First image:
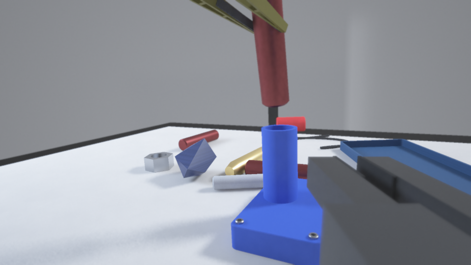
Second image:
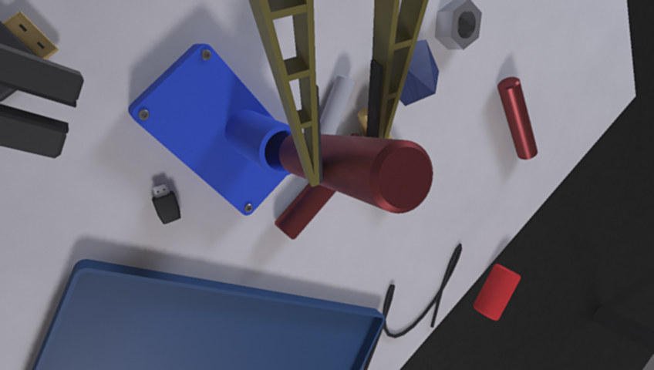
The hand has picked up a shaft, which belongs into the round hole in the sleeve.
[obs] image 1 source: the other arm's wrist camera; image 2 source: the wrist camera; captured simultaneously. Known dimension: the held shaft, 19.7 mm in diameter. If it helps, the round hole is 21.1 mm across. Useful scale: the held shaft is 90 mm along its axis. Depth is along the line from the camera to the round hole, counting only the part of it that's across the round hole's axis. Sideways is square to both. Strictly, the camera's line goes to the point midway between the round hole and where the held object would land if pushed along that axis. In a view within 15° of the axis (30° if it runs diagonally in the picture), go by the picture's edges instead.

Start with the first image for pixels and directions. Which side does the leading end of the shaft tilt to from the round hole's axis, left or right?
right
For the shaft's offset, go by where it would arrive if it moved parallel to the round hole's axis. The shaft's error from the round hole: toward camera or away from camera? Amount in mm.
Toward camera, 2 mm.
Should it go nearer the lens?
No
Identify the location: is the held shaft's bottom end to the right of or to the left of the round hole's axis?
left
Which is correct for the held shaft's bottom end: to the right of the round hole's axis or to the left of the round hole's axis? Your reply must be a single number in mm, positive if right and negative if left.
-2
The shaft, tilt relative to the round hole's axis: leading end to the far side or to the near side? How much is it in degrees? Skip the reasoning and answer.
13° to the far side
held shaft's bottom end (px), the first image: (275, 103)
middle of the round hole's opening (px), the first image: (279, 127)
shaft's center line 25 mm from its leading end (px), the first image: (272, 68)
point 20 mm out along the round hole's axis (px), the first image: (278, 100)
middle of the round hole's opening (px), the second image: (283, 151)
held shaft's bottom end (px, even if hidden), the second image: (298, 153)
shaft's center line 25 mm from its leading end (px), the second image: (317, 157)
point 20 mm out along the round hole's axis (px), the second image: (302, 160)
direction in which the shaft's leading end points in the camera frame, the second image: [-0.37, -0.14, 0.92]
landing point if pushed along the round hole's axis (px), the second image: (282, 145)
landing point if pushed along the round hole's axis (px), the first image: (276, 128)
